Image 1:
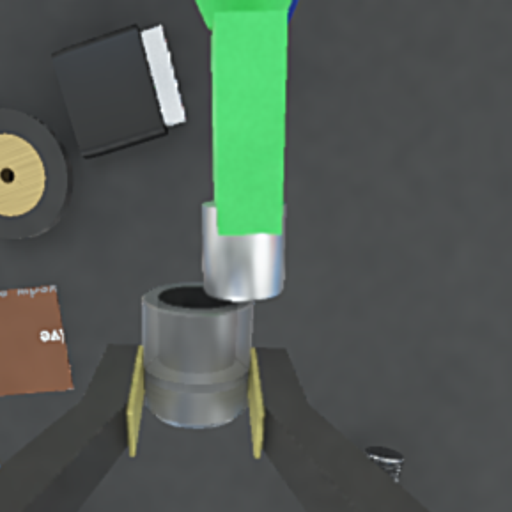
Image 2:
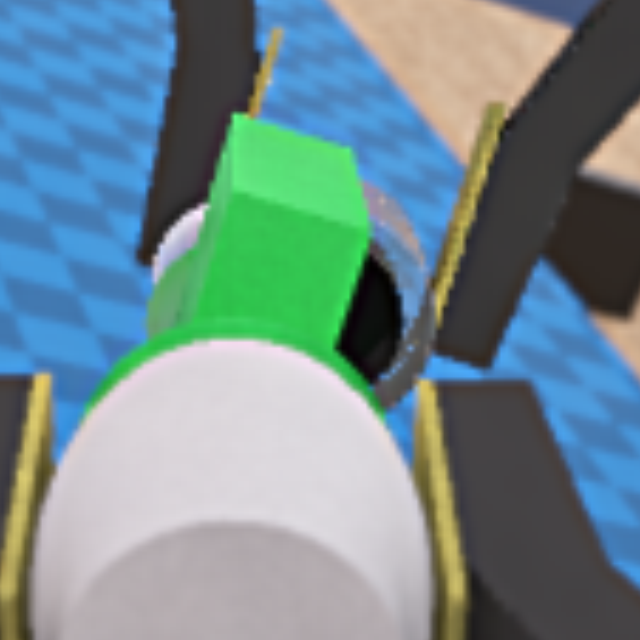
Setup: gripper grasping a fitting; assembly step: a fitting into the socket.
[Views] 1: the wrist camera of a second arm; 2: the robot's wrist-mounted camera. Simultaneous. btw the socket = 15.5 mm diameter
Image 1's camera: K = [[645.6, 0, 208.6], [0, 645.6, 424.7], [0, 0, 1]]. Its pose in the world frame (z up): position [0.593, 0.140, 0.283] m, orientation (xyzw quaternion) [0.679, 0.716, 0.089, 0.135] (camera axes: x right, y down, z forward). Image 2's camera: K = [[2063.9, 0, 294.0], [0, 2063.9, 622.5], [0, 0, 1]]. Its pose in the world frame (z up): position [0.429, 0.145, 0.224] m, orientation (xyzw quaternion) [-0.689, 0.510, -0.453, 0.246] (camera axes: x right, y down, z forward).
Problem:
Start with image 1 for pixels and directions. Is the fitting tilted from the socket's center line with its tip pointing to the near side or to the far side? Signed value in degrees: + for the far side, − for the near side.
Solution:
-3
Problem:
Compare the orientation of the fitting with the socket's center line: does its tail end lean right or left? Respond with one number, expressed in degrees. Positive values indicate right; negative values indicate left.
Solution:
-3
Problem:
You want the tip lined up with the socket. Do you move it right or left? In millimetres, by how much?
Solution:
Left, 8.6 mm
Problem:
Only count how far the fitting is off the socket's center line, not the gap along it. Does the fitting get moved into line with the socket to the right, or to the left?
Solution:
left
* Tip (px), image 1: (243, 290)
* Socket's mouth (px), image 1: (198, 296)
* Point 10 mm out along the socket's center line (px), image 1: (199, 244)
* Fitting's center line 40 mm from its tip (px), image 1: (244, 47)
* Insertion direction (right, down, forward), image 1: [-0.03, 0.89, 0.46]
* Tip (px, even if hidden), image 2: (236, 280)
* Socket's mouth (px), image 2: (320, 322)
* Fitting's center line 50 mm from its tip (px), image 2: (233, 461)
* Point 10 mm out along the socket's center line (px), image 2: (320, 346)
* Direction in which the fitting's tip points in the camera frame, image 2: [-0.02, -0.40, 0.92]
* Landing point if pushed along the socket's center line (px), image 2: (236, 276)
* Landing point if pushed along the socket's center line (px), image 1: (243, 300)
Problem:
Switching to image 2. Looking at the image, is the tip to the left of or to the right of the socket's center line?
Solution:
Left
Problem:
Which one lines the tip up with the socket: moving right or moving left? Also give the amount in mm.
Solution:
Right, 7.6 mm
